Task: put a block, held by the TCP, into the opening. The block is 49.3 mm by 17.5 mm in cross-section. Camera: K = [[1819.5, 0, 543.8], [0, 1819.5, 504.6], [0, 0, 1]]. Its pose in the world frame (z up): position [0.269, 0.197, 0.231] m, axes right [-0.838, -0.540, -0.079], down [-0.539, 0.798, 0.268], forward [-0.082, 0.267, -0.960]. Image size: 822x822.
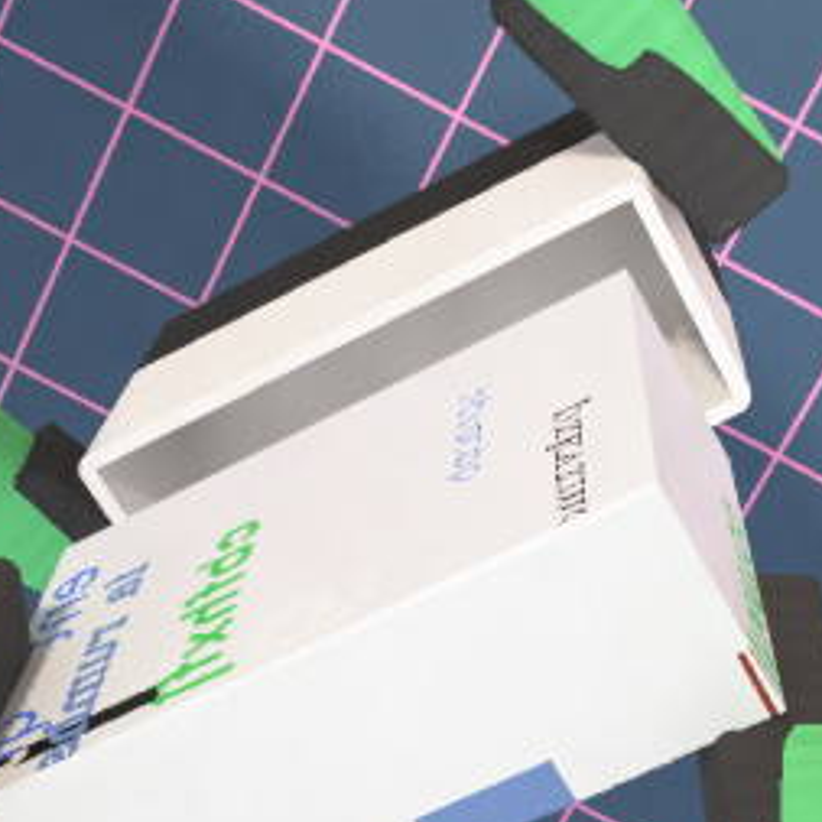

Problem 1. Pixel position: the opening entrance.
x=410, y=434
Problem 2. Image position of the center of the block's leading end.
x=394, y=502
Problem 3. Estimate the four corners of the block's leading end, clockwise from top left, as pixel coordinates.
x=66, y=546, x=626, y=266, x=728, y=456, x=188, y=710
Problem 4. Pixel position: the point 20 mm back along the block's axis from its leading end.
x=374, y=635
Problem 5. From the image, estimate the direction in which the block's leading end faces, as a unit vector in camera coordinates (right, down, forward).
[-0.01, -0.45, 0.89]
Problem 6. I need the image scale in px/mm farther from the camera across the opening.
11.0
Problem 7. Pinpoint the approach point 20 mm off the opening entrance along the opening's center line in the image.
x=389, y=538
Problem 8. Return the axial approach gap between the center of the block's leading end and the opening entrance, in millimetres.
12
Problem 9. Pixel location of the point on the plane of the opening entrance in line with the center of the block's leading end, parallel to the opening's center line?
x=406, y=441
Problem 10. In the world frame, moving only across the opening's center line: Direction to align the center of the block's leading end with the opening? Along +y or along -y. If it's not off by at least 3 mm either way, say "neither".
neither
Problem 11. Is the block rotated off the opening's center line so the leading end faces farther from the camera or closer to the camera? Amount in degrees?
1.9 degrees closer
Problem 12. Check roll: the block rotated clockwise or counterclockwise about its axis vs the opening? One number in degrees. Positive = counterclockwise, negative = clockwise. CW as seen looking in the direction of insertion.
+0.1
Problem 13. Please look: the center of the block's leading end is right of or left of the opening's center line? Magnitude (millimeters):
0 mm
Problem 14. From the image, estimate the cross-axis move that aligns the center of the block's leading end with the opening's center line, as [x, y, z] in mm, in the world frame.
[0.0, -0.7, 0.1]
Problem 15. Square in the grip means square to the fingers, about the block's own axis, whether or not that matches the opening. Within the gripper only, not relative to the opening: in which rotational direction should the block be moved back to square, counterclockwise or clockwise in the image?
Clockwise
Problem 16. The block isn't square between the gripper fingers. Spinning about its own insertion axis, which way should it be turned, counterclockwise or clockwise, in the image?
clockwise
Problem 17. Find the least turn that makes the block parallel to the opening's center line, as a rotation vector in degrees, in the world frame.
[1, 2, 0]
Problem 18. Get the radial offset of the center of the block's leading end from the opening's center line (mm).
1
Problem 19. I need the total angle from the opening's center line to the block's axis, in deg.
2.5
